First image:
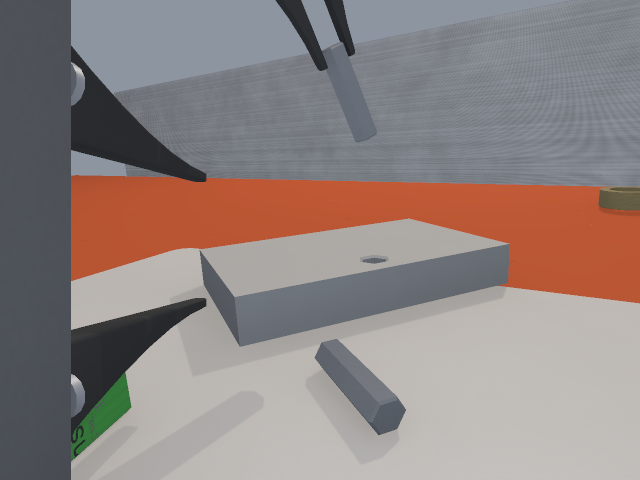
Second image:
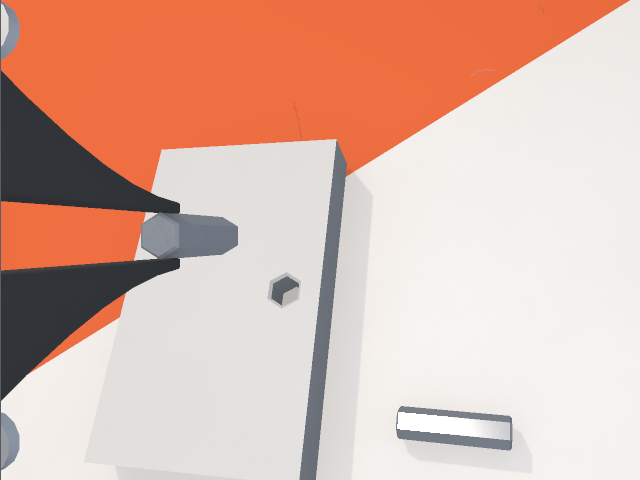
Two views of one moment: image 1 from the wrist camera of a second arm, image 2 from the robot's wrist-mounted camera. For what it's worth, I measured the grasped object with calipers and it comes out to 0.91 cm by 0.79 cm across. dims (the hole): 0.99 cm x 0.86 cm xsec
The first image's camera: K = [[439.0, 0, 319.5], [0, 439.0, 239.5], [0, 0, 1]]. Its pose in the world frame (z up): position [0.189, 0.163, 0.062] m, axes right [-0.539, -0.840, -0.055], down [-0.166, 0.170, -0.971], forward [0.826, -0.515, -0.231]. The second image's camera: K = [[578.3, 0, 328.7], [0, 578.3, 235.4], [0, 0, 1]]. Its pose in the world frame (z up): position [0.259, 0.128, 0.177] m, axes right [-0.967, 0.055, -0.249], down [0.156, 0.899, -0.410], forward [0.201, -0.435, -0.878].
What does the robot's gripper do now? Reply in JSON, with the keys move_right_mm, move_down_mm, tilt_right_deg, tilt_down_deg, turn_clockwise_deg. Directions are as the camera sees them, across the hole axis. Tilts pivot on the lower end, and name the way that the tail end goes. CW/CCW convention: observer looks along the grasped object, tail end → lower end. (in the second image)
{"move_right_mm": 0.8, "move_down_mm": -1.2, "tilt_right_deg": -1, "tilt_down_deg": -24, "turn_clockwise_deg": 0}
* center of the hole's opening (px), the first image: (374, 259)
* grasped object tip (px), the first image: (366, 137)
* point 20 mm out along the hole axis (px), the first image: (372, 205)
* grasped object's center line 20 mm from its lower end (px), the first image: (344, 81)
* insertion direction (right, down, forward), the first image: [0.05, 0.97, 0.23]
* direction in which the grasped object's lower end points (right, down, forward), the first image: [0.40, 0.82, 0.41]
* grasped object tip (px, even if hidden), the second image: (223, 235)
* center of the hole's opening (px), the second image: (284, 290)
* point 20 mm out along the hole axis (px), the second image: (261, 266)
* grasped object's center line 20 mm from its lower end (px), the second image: (185, 235)
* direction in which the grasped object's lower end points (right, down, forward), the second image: [0.22, 0.00, 0.98]
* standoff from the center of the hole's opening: 44.1 mm
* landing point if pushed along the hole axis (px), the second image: (281, 294)
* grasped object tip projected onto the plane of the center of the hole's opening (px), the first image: (370, 259)
